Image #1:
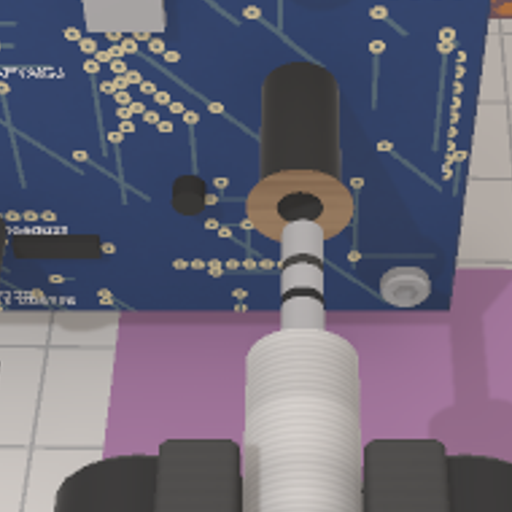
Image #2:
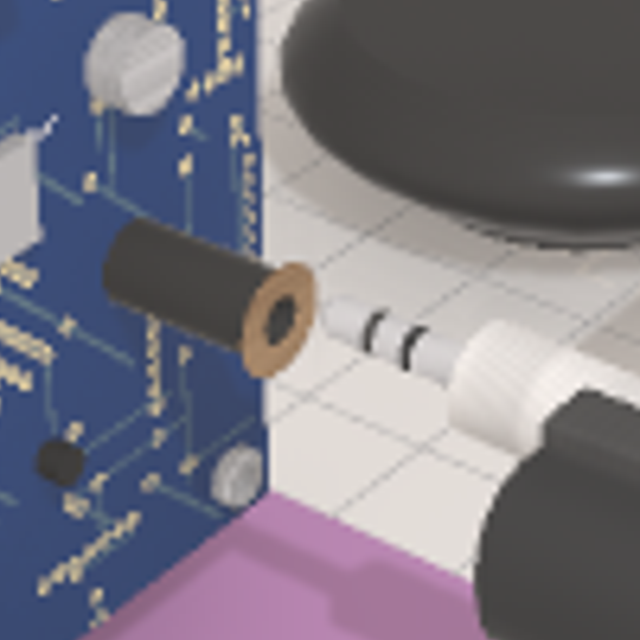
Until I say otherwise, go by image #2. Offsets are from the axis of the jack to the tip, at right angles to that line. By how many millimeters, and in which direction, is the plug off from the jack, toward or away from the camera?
1.3 mm toward the camera
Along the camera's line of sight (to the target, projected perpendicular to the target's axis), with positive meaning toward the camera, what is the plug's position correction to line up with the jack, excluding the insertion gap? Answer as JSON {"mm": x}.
{"mm": -1.3}
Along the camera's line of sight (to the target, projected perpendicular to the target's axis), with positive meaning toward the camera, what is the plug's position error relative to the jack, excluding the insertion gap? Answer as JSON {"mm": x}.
{"mm": 1.3}
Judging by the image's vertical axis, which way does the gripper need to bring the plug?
Down
